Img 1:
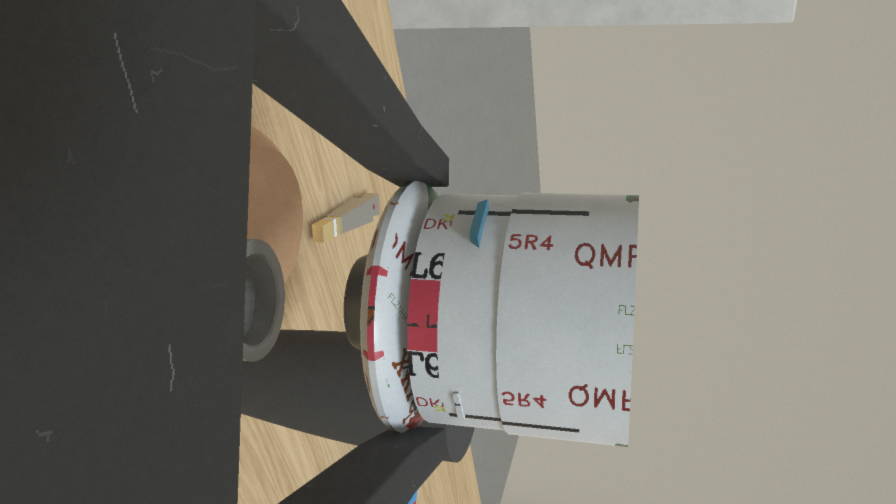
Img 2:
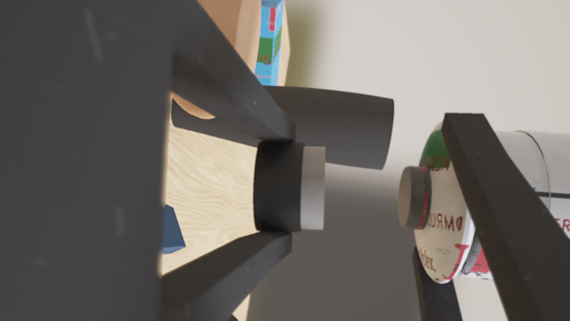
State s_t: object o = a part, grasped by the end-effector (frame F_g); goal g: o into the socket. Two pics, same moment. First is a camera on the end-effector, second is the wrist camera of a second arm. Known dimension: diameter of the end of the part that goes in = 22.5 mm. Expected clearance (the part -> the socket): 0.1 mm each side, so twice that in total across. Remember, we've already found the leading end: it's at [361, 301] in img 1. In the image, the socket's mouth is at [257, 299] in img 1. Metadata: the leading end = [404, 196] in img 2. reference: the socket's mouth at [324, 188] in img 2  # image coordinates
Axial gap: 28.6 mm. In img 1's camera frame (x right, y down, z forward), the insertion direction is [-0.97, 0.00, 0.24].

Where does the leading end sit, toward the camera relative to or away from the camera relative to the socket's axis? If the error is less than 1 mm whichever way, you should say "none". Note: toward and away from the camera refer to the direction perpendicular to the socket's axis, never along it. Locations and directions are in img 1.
Toward
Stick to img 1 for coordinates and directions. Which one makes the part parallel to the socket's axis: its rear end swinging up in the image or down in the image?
Up
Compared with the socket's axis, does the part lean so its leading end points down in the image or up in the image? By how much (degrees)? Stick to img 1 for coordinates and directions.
Up, 3°
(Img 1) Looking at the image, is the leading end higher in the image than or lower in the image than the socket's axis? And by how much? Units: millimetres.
Lower, 0.2 mm
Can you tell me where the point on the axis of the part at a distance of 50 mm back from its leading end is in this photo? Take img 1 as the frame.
[575, 315]
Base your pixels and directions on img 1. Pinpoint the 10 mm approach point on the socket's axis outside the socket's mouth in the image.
[293, 300]
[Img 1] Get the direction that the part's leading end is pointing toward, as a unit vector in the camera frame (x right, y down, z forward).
[-0.97, -0.04, 0.25]
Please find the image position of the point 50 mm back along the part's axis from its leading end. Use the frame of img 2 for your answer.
[547, 207]
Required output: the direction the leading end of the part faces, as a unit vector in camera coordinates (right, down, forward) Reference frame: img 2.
[-1.00, -0.07, 0.06]
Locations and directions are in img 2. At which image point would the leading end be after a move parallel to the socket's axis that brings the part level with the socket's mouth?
[324, 193]
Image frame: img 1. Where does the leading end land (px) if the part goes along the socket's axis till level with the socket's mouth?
[251, 300]
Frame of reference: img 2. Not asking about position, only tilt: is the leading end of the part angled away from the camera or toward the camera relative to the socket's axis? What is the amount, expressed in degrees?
Toward, 1°
